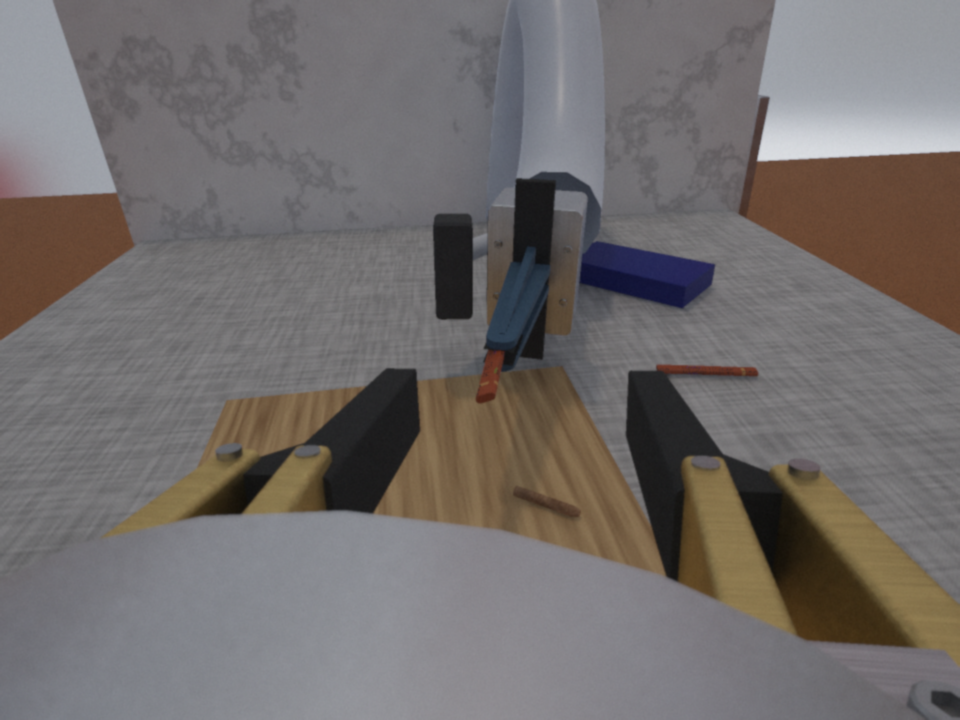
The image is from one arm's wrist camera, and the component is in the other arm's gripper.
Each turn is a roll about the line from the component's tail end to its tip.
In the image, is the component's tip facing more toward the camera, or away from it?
toward

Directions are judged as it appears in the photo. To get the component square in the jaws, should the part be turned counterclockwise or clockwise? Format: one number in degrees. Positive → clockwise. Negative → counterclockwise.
+24
